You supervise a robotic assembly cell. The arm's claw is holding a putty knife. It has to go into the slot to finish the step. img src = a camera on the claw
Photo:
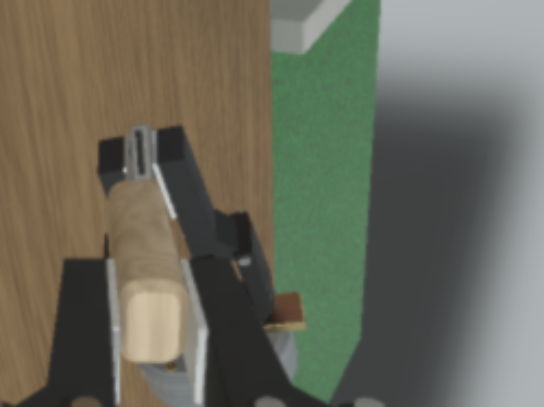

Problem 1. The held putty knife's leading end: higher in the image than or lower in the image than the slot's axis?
lower
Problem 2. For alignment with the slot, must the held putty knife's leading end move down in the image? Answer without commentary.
no
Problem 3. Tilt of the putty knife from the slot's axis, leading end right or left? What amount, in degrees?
left, 9 deg
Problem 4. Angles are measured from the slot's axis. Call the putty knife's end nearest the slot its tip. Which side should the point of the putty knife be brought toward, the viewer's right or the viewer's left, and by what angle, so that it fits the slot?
The viewer's right, 9°
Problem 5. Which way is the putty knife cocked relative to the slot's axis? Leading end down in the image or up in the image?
up
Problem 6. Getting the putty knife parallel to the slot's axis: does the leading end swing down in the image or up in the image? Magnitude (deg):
down, 20 deg
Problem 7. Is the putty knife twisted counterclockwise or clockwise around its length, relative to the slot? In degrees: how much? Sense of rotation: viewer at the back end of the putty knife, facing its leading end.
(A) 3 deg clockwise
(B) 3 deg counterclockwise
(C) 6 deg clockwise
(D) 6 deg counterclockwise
C
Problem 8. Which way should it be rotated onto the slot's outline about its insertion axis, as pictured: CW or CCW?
CCW
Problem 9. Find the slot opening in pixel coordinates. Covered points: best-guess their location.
[140, 152]
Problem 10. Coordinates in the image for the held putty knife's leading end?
[126, 167]
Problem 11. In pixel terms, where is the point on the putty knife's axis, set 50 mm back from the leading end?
[137, 231]
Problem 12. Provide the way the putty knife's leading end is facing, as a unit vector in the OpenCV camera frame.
[0.00, -0.35, 0.94]
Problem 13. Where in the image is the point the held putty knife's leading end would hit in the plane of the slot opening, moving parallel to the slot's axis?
[130, 168]
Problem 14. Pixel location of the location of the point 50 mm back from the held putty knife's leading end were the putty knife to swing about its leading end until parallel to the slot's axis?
[107, 167]
